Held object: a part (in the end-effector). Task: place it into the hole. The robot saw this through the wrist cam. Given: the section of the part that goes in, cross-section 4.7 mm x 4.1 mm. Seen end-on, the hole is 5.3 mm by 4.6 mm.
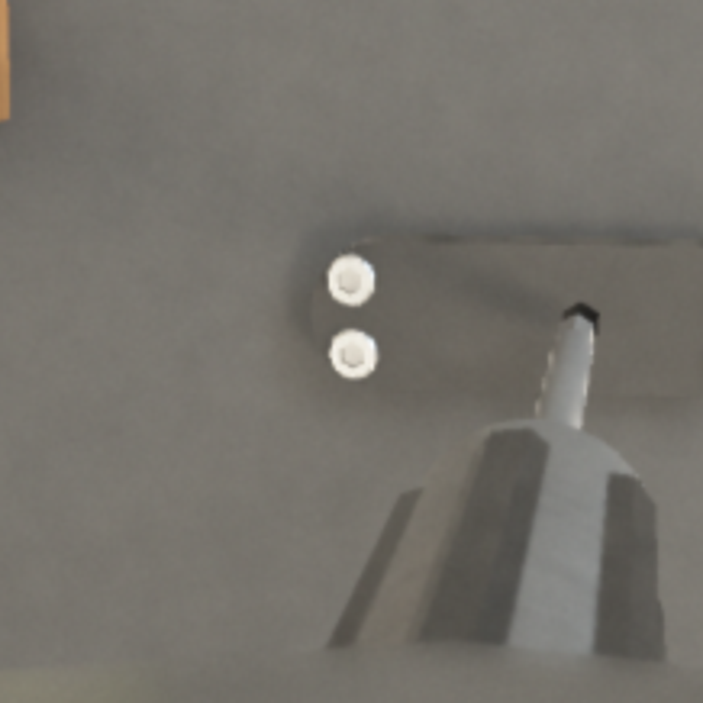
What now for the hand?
It's lined up and straight, so push it straight in.
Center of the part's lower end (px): (576, 333)
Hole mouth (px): (580, 322)
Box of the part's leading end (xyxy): [559, 314, 593, 351]
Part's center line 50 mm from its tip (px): (555, 431)
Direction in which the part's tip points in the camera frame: [0.07, -0.39, 0.92]

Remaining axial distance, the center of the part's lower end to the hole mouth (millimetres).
Can't tell exactly when looking along the axis: about 0 to 14 mm. A side view would help.
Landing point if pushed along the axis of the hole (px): (579, 322)
